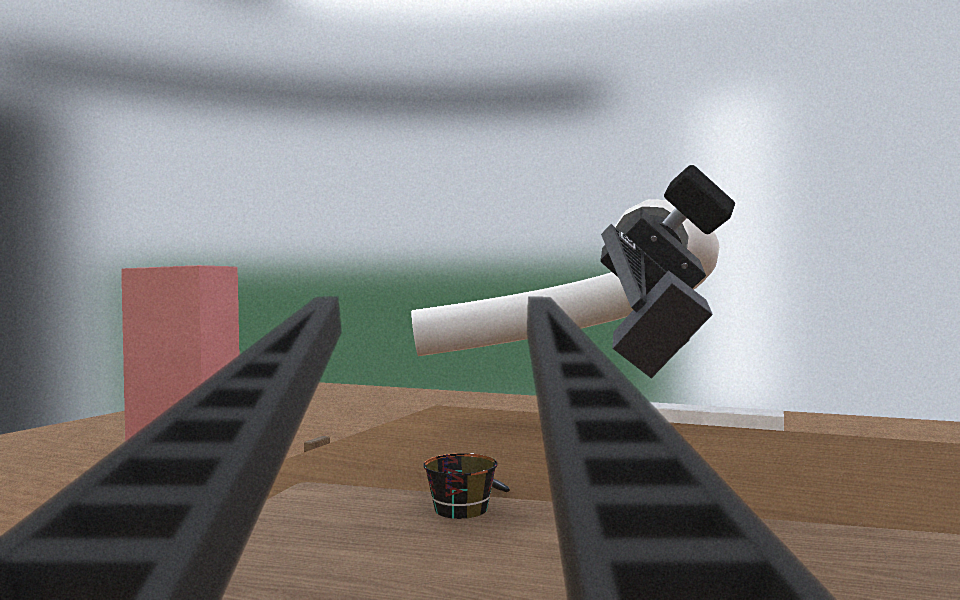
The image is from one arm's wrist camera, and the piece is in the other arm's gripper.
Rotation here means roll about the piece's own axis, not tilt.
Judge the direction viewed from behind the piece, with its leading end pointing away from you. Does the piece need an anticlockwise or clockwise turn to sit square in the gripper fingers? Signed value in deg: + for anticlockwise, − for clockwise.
4

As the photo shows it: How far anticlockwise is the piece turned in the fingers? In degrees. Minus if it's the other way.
4

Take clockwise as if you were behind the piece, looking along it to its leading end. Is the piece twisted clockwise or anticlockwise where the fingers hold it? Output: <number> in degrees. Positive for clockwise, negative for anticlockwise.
4
